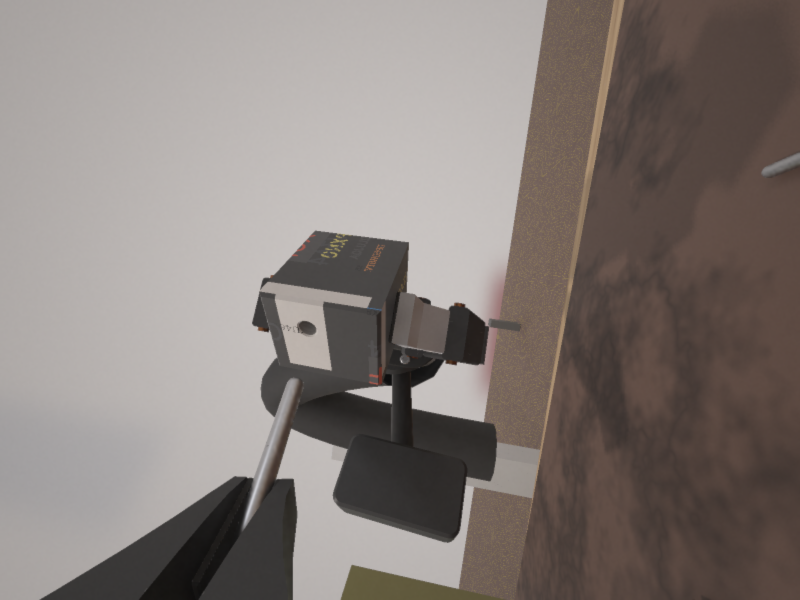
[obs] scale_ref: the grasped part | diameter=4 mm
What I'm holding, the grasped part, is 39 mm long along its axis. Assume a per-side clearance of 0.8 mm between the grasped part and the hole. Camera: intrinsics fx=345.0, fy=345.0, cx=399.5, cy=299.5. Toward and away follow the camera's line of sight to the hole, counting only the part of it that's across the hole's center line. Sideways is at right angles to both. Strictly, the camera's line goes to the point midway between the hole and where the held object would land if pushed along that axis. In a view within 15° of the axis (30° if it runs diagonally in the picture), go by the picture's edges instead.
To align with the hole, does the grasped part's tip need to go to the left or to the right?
Left
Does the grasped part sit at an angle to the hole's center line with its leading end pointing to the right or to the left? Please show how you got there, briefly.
Leading end at (297,379)
20 mm back along its center line: (271,460)
If it were straight, that would be at (252,457)
The difference has a component of 17.0 px to the right
At about 5.11 px/mm, that's 17.0 / 5.11 = 3.3 mm
Its rear end leans asin(3.3 / 20) = 9° that way, so its leading end points to the left
So: Left
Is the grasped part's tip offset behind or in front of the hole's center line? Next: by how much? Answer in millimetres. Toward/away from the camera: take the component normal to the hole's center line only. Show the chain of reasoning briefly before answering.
Leading end at (297,379), hole at (307,329)
Gap along the axis ≈ 19.5 mm
Pushed straight in, it lands at (327,326)
Its miss has a component of 11.6 px toward the viewer
Scale that way ≈ 2.31 px/mm
Offset = 11.6 / 2.31 = 5.0 mm
So: In front, 5.0 mm
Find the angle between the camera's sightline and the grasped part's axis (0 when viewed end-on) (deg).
53°
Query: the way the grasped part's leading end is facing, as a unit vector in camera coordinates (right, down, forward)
[0.02, -0.61, 0.79]
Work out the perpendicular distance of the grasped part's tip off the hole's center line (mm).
6.8 mm
